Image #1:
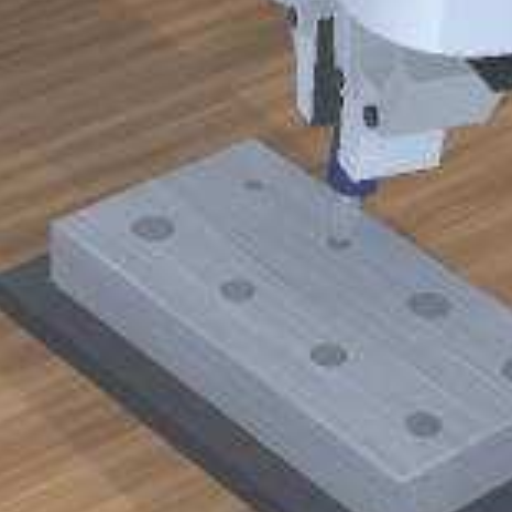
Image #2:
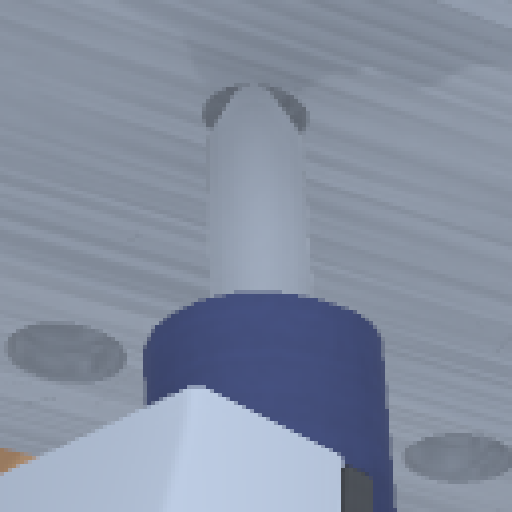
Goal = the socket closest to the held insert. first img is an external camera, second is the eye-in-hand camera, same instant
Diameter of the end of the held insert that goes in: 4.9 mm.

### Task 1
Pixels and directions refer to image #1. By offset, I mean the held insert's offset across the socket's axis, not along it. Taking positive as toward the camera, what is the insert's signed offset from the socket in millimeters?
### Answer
-1.8 mm
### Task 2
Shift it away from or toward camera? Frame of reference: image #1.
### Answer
Toward
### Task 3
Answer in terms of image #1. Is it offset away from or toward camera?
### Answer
Away
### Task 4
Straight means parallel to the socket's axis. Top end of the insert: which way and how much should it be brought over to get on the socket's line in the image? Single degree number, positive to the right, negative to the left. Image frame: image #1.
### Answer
-5°
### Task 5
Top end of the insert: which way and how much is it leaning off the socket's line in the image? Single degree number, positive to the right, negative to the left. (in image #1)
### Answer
5°
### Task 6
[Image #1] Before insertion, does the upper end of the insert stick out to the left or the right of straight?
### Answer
right
